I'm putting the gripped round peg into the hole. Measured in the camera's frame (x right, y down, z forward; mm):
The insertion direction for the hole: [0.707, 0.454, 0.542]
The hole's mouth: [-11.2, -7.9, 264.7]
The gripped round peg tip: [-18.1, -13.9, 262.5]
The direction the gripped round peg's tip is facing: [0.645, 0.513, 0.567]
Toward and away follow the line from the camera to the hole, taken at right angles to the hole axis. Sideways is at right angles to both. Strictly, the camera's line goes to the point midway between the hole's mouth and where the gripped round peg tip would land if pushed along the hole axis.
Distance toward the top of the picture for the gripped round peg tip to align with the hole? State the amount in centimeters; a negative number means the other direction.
-0.13
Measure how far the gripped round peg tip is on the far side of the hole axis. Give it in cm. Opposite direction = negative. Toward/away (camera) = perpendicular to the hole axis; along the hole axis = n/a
0.31
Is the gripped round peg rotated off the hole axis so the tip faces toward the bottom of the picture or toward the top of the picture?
down
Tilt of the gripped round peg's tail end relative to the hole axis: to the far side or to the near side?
near side
